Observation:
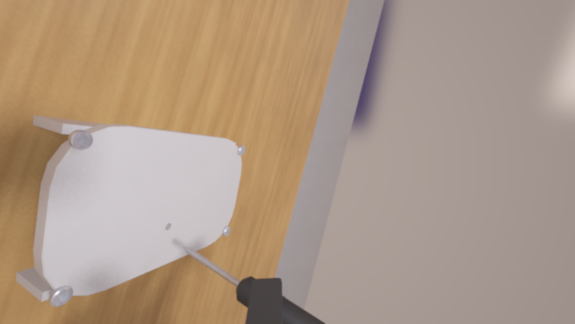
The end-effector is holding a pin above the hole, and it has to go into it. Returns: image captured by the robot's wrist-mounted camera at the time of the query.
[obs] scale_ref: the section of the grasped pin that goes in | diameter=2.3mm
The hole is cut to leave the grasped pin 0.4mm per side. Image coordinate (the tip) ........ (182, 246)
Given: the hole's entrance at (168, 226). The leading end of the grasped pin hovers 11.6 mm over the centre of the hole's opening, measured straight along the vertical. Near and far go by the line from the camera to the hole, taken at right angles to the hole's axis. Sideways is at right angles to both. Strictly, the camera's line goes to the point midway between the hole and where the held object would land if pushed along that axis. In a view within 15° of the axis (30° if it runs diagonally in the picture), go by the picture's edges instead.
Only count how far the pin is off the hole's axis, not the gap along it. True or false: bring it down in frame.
False

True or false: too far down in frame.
True

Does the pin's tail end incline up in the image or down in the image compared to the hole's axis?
Down
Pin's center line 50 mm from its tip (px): (286, 316)
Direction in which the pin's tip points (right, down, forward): [-0.85, -0.32, 0.42]
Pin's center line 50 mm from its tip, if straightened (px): (293, 298)
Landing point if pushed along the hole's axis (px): (162, 237)
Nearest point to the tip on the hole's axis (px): (188, 235)
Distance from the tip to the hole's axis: 4.7 mm
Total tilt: 7 degrees
